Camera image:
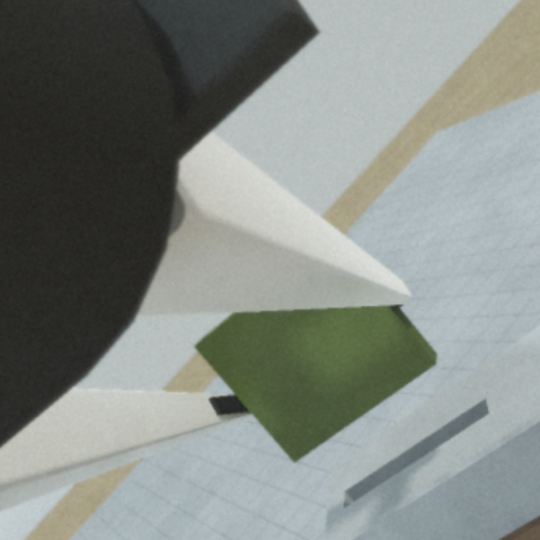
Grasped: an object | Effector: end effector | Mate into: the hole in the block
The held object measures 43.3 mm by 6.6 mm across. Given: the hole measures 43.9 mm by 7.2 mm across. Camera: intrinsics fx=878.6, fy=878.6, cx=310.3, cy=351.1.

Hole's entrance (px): (413, 454)
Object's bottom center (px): (364, 410)
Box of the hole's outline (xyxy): [343, 397, 489, 508]
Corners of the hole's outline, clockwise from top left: (344, 490), (485, 397), (489, 413), (343, 508)
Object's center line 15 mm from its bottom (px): (324, 362)
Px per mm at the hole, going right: 4.1
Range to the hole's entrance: 21.7 cm
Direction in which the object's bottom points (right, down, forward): [0.64, 0.76, 0.15]
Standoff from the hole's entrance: 17 mm
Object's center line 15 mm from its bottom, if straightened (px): (323, 367)
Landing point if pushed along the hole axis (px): (409, 456)

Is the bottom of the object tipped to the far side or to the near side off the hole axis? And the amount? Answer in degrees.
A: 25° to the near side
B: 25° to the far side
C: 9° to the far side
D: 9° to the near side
D

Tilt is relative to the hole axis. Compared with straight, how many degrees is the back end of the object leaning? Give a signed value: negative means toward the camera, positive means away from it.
+9°

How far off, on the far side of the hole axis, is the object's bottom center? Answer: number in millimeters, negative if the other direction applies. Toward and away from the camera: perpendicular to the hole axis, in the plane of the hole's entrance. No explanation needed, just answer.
1

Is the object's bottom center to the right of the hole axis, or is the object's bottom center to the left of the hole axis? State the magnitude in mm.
1 mm left
